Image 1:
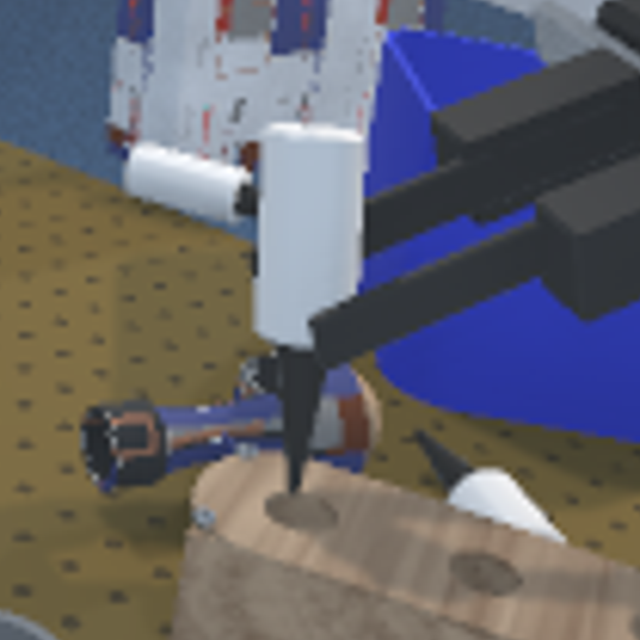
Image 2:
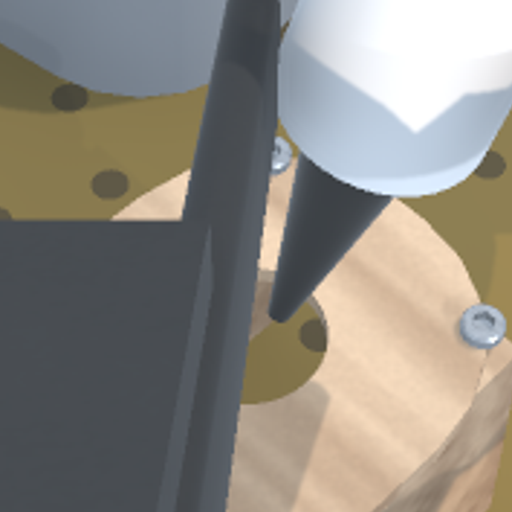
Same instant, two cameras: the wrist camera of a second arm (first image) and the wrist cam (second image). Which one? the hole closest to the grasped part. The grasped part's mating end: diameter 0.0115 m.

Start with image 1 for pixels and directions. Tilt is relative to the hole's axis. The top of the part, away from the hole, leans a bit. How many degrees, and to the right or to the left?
7° to the left
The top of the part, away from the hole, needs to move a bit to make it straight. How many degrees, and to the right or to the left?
7° to the right
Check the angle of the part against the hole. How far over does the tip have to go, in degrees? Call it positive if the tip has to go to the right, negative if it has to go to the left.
-7°
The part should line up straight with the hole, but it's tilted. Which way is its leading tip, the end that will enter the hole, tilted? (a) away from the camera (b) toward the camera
b
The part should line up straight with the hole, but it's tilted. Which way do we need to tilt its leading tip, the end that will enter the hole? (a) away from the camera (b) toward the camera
a
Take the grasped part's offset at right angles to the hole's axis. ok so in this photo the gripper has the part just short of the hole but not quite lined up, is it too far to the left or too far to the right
too far to the left
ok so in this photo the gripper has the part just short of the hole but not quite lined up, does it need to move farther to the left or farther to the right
farther to the right
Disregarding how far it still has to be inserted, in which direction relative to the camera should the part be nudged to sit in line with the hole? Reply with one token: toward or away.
toward
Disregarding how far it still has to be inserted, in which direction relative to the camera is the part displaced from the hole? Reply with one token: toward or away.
away
